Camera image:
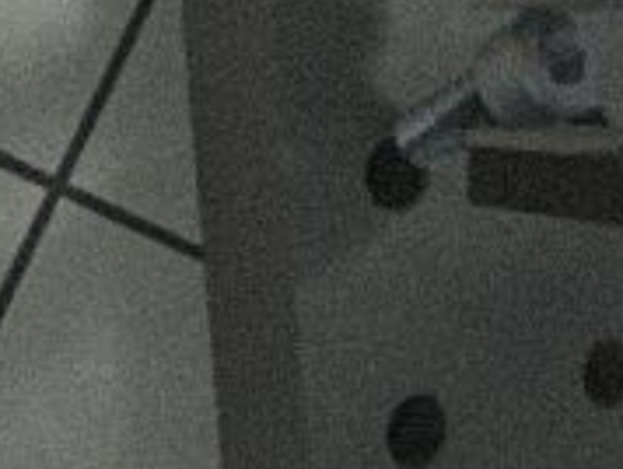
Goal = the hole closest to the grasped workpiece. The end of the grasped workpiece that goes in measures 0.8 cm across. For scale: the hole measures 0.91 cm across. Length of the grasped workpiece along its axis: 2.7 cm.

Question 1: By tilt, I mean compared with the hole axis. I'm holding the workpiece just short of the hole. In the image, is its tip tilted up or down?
Down

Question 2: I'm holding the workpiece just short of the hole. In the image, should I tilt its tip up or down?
Up

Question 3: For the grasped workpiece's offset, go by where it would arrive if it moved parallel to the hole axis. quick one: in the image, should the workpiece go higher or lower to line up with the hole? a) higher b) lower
b

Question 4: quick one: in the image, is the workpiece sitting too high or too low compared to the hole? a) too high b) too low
a

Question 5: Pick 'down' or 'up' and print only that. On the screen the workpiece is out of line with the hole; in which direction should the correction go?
down
